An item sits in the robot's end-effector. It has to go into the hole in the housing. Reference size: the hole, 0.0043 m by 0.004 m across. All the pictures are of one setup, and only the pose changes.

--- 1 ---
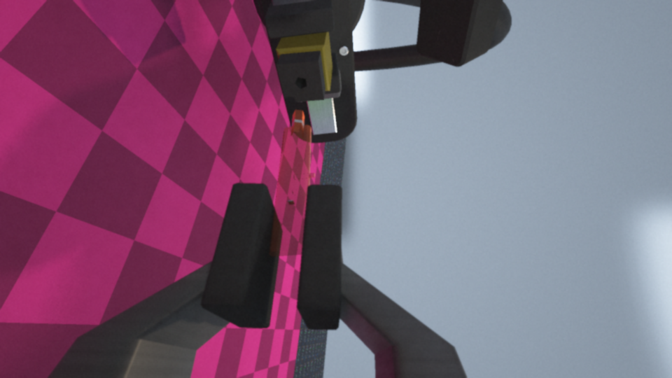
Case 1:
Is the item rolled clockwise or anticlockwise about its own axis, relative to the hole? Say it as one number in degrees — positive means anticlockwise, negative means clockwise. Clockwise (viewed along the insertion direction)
1
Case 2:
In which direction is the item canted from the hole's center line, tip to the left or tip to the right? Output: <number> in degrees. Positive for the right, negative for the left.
-6
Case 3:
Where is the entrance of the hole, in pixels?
[301, 83]
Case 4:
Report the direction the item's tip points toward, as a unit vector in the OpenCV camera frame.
[-0.03, -0.80, 0.60]

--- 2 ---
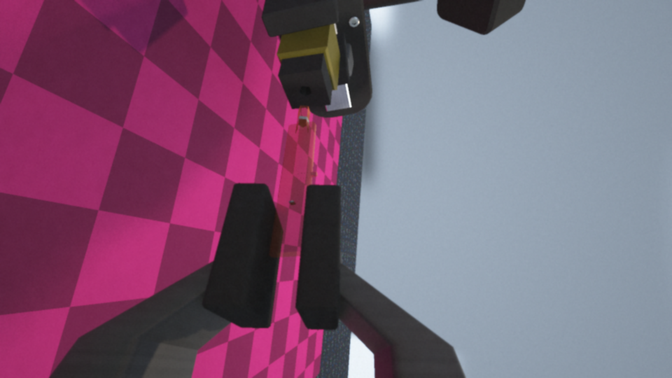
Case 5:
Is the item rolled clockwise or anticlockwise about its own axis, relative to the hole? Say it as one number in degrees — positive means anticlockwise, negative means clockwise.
1
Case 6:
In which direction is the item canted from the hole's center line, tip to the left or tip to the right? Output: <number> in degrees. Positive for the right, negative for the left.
-2
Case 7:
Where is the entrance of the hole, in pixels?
[305, 91]
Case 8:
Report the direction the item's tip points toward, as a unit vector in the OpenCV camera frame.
[0.02, -0.83, 0.56]

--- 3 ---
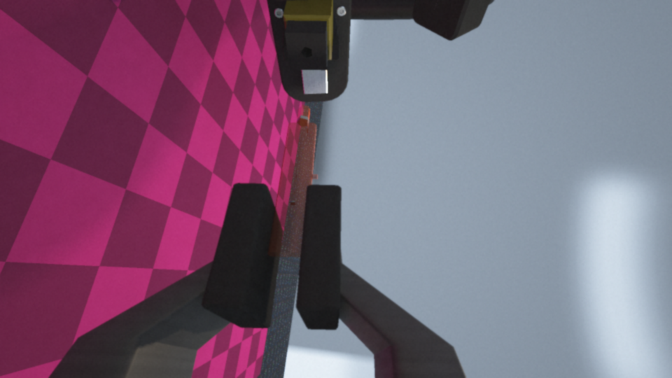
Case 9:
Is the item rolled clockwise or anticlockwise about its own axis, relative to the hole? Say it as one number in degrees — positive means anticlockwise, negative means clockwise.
0
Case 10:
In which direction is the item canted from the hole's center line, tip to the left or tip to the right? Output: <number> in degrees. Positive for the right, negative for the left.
0
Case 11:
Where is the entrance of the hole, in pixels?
[306, 52]
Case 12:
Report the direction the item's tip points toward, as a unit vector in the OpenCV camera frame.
[0.02, -0.83, 0.55]

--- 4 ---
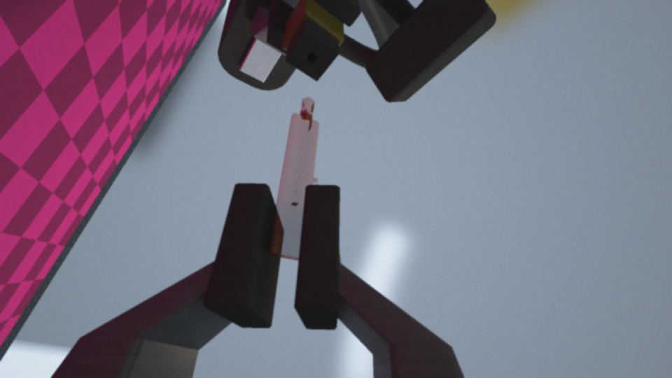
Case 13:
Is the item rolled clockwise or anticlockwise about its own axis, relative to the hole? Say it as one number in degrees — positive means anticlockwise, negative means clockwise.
9
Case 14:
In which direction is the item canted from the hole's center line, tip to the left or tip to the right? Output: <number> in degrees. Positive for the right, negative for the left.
3
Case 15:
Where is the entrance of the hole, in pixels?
[311, 57]
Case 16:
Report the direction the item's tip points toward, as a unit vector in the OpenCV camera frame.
[0.06, -0.88, 0.47]

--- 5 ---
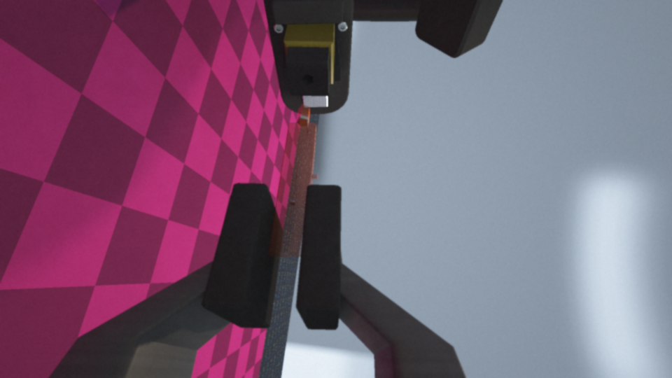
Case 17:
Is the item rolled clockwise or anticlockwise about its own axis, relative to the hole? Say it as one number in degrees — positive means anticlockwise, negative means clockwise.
0
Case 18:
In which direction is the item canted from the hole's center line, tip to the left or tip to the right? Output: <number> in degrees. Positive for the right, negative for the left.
0
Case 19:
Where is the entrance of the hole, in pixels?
[308, 79]
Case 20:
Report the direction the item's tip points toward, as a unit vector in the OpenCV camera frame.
[0.02, -0.83, 0.55]

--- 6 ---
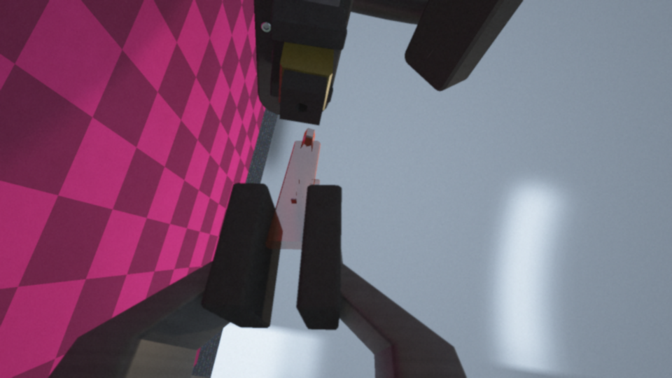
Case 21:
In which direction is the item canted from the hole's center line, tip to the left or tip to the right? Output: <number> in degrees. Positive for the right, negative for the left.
4
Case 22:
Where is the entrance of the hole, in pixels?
[301, 107]
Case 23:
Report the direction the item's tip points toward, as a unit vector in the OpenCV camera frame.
[0.04, -0.66, 0.75]

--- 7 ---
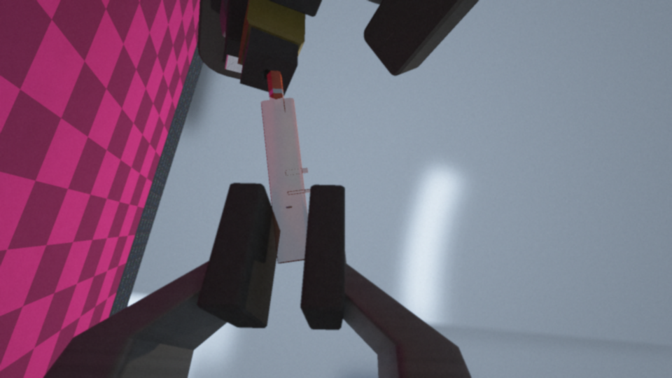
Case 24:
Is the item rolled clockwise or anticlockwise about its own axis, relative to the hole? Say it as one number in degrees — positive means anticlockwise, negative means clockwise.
26
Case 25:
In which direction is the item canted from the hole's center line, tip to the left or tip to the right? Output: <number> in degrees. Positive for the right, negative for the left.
-10
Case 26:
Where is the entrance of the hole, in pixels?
[267, 74]
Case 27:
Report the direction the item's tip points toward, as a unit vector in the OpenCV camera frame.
[-0.13, -0.98, 0.12]

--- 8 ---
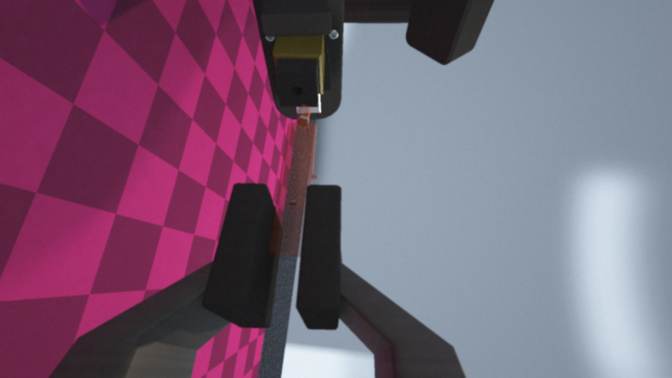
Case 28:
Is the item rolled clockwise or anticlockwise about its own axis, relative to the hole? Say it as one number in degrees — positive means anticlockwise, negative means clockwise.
0
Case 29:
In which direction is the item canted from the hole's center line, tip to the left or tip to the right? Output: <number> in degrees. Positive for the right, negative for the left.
1
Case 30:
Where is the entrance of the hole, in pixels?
[297, 91]
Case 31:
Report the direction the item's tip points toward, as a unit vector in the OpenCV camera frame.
[0.02, -0.83, 0.55]
